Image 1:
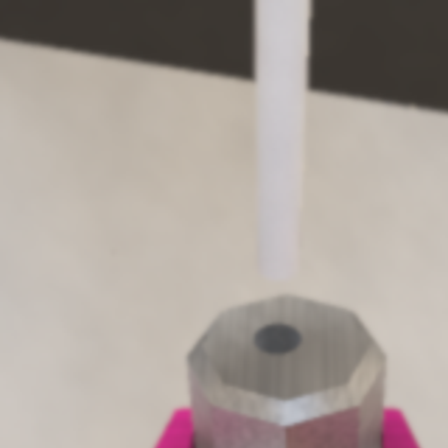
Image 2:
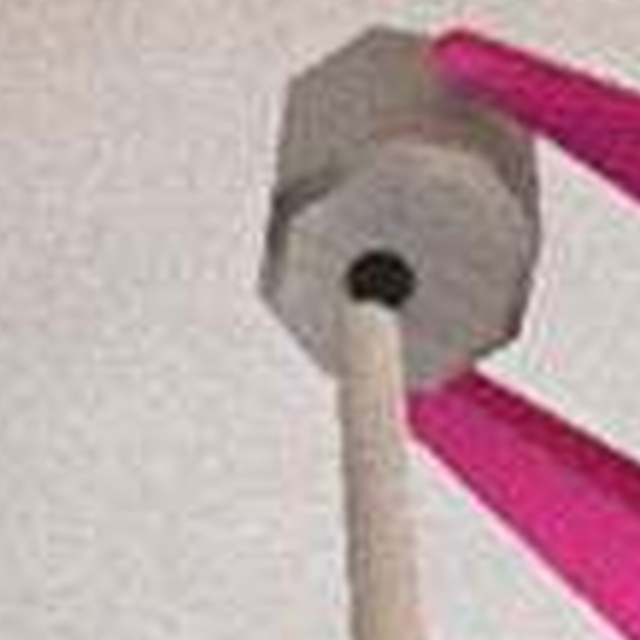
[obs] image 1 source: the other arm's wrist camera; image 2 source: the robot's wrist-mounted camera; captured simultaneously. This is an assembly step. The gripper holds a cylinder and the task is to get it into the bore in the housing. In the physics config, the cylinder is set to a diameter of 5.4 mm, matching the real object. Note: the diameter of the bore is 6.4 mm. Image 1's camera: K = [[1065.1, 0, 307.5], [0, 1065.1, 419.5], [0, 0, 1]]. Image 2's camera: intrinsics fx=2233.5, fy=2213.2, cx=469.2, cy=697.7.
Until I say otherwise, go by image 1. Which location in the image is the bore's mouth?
(277, 338)

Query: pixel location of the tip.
(278, 266)

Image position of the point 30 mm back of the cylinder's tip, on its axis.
(282, 40)

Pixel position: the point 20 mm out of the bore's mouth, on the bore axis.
(274, 207)

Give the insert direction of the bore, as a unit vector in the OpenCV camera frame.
[0.00, 0.73, 0.69]

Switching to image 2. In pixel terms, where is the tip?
(365, 330)

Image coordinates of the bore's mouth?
(379, 282)

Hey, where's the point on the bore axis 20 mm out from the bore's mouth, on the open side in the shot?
(374, 396)

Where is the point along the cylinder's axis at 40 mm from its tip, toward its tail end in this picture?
(386, 603)

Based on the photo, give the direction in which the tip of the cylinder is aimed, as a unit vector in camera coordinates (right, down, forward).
[-0.07, -0.62, 0.78]

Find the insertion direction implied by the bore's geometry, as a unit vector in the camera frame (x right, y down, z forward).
[-0.01, -0.62, 0.78]

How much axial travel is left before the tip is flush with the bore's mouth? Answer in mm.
11 mm

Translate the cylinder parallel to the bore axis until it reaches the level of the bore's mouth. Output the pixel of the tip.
(368, 272)

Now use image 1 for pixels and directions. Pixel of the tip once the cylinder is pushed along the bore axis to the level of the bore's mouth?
(279, 332)

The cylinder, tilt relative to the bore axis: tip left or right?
left

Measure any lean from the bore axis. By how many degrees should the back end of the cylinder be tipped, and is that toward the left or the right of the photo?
2°, toward the left.

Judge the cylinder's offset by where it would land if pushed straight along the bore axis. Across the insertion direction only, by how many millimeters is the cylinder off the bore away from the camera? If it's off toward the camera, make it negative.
+1 mm

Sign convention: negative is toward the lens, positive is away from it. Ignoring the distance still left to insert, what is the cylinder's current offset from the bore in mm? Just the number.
1

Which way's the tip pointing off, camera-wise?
Away from the camera.

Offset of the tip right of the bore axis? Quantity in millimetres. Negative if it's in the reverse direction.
0
